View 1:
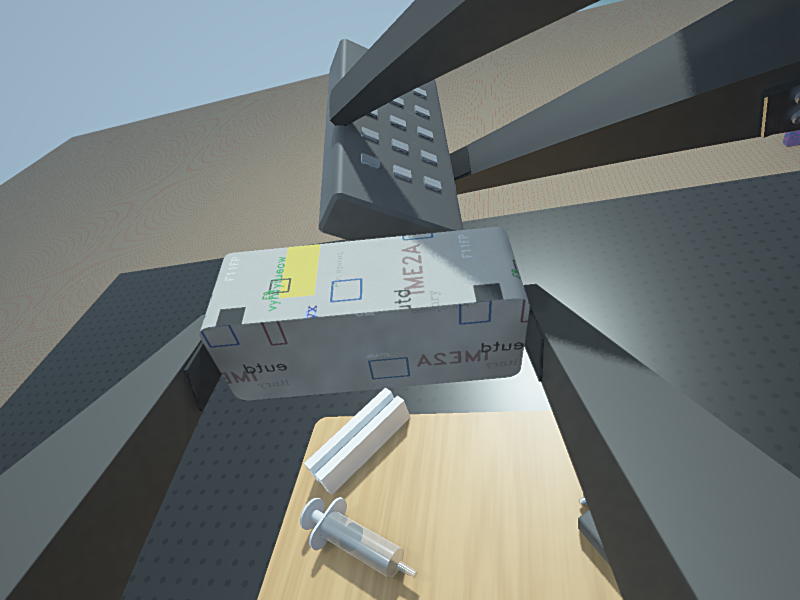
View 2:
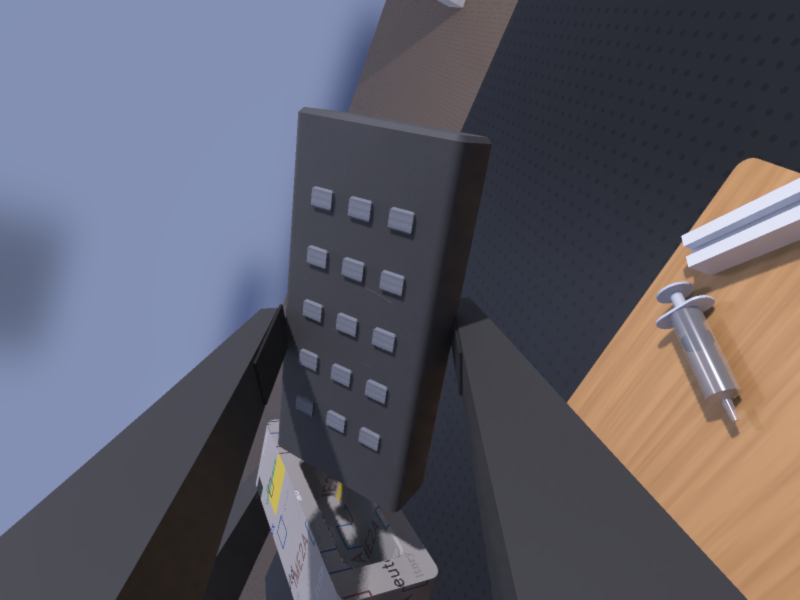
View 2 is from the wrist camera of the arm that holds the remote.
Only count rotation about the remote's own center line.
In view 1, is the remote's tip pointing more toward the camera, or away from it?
toward

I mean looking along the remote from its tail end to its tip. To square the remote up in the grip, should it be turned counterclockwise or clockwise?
counterclockwise

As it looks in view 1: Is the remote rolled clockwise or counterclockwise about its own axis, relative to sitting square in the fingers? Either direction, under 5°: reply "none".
counterclockwise

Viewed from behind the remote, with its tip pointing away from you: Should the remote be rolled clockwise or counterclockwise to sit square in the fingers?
counterclockwise
